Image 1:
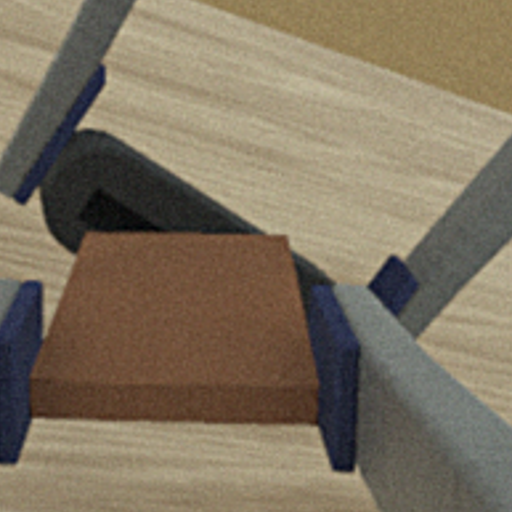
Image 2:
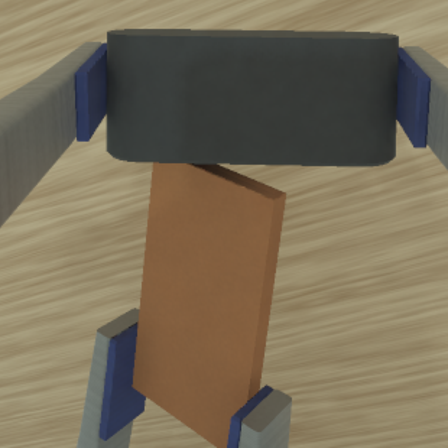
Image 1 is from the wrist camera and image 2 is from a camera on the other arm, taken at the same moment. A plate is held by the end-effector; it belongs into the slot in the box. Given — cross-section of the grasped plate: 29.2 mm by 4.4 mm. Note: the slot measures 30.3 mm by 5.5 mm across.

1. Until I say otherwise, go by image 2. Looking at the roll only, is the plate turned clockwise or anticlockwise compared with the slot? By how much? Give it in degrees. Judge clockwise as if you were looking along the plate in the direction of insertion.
anticlockwise, 34°
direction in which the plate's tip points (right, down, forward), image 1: [0.08, -0.25, 0.97]
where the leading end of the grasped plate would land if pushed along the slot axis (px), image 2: [217, 155]
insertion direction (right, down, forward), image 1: [-0.09, -0.18, 0.98]
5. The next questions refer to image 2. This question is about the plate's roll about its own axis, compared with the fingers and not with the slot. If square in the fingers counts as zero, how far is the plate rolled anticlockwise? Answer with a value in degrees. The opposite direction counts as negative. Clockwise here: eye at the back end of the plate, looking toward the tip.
1
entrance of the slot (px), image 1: [172, 256]
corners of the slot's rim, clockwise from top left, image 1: [96, 187], [265, 293], [245, 324], [76, 218]
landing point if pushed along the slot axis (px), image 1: [183, 244]
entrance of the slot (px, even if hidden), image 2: [216, 152]
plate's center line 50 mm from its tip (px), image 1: [174, 377]
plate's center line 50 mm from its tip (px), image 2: [192, 389]
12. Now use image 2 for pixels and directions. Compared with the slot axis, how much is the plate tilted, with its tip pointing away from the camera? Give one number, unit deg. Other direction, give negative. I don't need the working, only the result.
-9
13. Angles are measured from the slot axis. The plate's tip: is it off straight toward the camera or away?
Toward, by 9°.
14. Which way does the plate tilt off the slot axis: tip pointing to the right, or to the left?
right
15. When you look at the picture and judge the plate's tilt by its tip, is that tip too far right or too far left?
The tip is too far right.
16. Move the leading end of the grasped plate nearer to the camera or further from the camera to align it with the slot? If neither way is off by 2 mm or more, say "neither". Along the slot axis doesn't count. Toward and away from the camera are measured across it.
further
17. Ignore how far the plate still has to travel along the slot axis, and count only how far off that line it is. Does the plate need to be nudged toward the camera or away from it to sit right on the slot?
Away from it
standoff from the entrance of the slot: 2.7 mm
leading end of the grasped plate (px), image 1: [186, 247]
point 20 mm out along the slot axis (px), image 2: [215, 251]
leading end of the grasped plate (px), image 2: [217, 169]
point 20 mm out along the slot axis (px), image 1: [192, 289]
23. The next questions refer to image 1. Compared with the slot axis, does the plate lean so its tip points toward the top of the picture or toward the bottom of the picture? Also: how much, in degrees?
up, 4°
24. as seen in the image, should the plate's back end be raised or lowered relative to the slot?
it should be raised.
